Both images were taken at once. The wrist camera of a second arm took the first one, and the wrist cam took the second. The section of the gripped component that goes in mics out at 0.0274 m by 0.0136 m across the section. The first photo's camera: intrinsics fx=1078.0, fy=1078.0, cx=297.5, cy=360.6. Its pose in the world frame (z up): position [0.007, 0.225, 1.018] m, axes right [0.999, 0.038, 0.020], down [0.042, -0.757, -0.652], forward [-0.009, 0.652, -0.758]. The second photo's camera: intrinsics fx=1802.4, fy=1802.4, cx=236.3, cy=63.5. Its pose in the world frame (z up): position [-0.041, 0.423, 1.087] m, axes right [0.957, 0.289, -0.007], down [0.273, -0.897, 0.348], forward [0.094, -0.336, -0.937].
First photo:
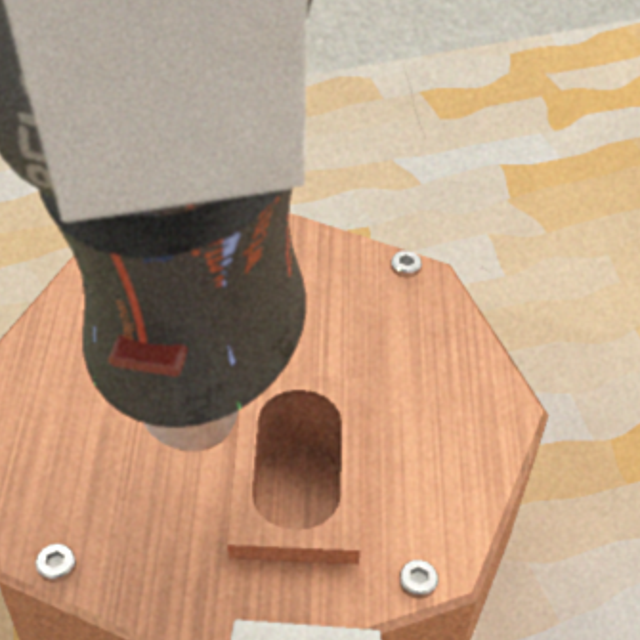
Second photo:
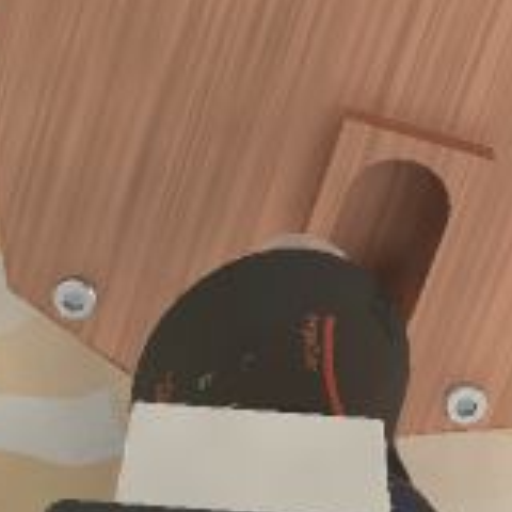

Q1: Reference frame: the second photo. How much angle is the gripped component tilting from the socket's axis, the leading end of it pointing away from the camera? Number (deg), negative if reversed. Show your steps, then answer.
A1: If it were straight, the gripped component would be seen about 28° from end-on
It's seen about 31° from end-on
Its rear end leans 31 - 28 = 3° away from the camera, so its leading end points towards the camera
Answer: -3
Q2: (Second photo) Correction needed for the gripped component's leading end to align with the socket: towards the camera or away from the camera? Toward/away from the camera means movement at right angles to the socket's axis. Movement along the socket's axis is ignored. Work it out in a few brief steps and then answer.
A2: The second photo: leading end at (273, 315), socket at (379, 254)
The first photo: leading end at (205, 384), socket at (298, 456)
Let g be the gap along the axis, d the offset away from the second photo's camera, and s the offset to the right in the second photo
s ≈ -13.8 mm
In the second photo it looks 5.4 mm out along the axis: 0.45 g + 0.89 d + 0.06 s = 5.4
In the first photo it looks 9.9 mm out along the axis: 0.58 g - 0.75 d + 0.3 s = 9.9
Solving: g = 20.1 mm, d = -3.2 mm
Answer: away
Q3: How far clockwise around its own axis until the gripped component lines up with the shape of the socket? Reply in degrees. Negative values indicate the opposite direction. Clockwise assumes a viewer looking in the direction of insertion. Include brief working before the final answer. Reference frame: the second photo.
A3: Across its leading end, its midline runs from (229, 295) to (316, 335)
Matched to the socket, that would run from (226, 301) to (320, 328)
So it's rolled about 10° clockwise
Answer: -10
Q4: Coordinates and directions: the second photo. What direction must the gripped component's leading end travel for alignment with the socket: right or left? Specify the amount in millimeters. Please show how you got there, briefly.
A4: Leading end at (273, 315), socket at (379, 254)
Gap along the axis ≈ 20.0 mm
Pushed straight in, it lands at (271, 241)
Its miss has a component of 106.0 px left
Scale that way ≈ 7.67 px/mm
Offset = 106.0 / 7.67 = 13.8 mm
Answer: 13.8 mm right
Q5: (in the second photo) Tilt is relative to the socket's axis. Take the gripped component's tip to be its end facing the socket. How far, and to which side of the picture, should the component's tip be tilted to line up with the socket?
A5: 3° to the left
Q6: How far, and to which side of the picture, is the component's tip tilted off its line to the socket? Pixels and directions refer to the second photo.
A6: 3° to the right
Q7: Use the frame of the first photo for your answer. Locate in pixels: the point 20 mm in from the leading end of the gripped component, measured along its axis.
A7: (193, 294)
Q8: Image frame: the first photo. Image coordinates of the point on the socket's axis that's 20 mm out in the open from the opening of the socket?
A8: (300, 377)
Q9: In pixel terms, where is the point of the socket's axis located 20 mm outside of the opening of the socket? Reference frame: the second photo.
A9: (390, 329)
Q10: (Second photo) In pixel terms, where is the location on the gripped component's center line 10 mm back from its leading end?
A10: (270, 360)
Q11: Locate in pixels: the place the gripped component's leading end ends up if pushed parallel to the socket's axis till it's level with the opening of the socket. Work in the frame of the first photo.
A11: (210, 464)
